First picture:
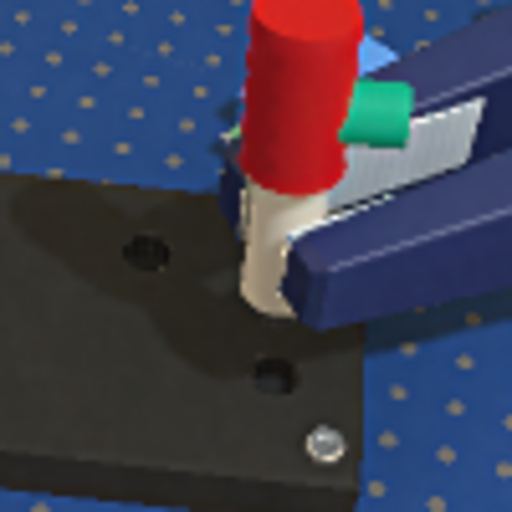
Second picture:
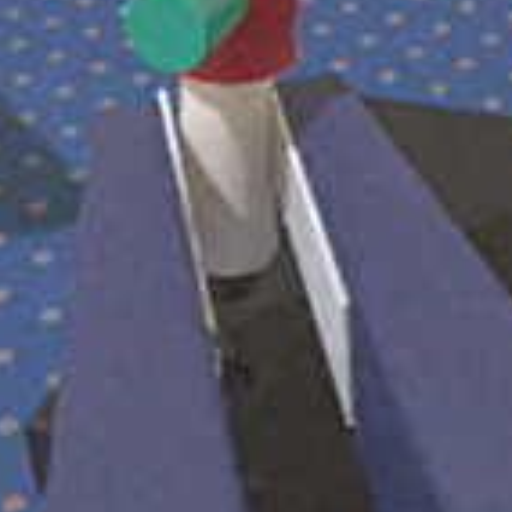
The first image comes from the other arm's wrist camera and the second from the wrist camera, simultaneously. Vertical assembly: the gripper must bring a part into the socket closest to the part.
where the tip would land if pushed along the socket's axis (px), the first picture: (267, 365)
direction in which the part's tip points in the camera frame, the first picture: [-0.02, 0.65, 0.76]
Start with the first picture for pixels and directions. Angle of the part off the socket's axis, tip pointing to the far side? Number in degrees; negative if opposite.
-4
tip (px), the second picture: (226, 284)
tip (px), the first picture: (277, 313)
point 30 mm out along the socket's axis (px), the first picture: (303, 232)
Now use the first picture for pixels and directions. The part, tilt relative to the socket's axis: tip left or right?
right
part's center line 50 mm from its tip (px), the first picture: (307, 10)
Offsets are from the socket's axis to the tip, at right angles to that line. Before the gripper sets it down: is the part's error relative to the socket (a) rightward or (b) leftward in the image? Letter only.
b
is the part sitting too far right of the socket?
no
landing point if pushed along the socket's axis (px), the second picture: (236, 373)
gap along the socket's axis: 12 mm
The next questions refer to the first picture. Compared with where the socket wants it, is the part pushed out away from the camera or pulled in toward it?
Pushed out
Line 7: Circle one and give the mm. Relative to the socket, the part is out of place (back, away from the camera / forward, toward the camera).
Back, away from the camera, 1 mm
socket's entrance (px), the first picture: (275, 374)
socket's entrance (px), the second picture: (220, 377)
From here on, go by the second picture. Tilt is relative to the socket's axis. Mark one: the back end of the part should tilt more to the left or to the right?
left
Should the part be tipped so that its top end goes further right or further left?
left
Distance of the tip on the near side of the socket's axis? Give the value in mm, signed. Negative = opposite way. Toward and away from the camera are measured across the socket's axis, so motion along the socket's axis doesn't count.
0
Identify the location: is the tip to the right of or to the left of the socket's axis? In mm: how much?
right, 2 mm
